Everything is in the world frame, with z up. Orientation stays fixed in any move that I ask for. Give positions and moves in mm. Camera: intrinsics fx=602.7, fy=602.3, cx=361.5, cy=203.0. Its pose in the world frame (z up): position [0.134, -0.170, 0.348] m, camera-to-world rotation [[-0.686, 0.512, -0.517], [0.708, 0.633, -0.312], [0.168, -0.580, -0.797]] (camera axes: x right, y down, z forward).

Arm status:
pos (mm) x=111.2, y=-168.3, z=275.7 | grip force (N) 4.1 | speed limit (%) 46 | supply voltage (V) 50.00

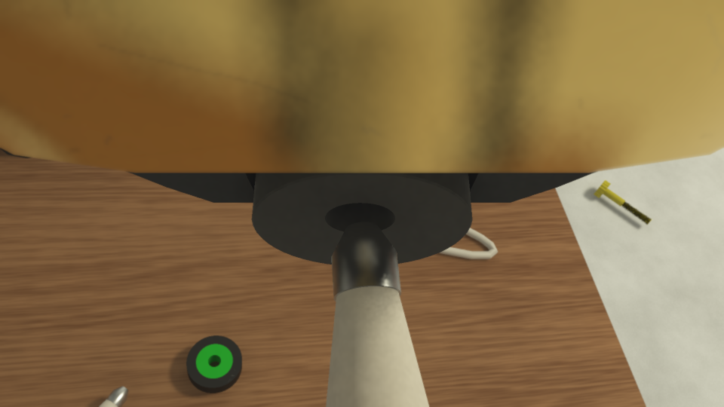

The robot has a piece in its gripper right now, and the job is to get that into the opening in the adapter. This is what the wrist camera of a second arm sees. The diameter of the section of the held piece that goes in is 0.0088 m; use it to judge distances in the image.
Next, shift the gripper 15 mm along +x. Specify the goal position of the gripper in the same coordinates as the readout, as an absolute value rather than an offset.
x=126.2, y=-168.3, z=275.7

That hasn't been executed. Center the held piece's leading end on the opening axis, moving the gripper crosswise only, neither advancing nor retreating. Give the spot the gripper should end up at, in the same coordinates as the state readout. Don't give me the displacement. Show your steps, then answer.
Now at x=111.2, y=-168.3, z=275.7
Move by x=-0.4, y=-0.1, z=-2.6
x: 111.2 - 0.4 = 110.8
y: -168.3 - 0.1 = -168.4
z: 275.7 - 2.6 = 273.1
Answer: x=110.8, y=-168.4, z=273.1
